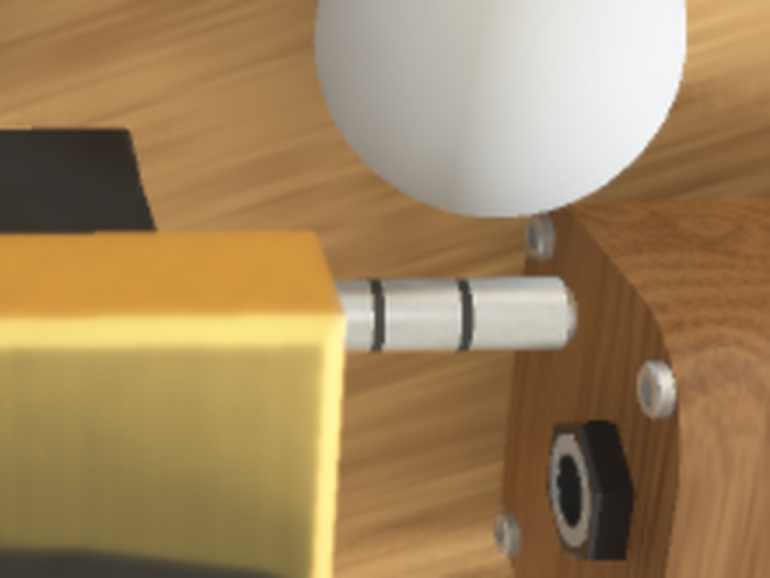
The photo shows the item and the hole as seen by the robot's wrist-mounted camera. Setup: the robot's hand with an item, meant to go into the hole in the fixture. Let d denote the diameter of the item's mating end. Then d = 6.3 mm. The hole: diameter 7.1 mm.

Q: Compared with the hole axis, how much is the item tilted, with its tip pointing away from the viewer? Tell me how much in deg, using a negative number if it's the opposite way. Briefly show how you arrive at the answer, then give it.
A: If it were straight, the item would be seen about 71° from end-on
It's seen about 74° from end-on
Its back end leans 74 - 71 = 3° away from the viewer, so its tip points toward the viewer
=> -3
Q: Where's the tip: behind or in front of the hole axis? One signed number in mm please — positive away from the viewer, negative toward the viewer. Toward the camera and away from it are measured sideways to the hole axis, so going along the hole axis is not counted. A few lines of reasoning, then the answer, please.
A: Tip at (568, 313), hole at (569, 490)
Gap along the axis ≈ 4.4 mm
Pushed straight in, it lands at (619, 311)
Its miss has a component of 63.0 px toward the viewer
Scale that way ≈ 3.89 px/mm
Offset = 63.0 / 3.89 = 16.2 mm
=> -16.2
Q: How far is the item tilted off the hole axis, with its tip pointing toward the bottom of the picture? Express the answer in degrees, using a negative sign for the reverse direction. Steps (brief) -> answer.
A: Tip at (568, 313)
10 mm back along its center line: (453, 314)
If it were straight, that would be at (455, 317)
The difference has a component of 3.0 px toward the top of the picture
At about 11.56 px/mm, that's 3.0 / 11.56 = 0.3 mm
Its back end leans asin(0.3 / 10) = 2° that way, so its tip points toward the bottom of the picture
=> 2
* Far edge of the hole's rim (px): (557, 489)
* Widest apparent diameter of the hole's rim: 76 px
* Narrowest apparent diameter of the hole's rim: 25 px
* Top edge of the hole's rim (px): (566, 452)
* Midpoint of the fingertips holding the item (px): (26, 288)
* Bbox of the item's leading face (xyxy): [561, 287, 576, 338]
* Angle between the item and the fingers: 90°
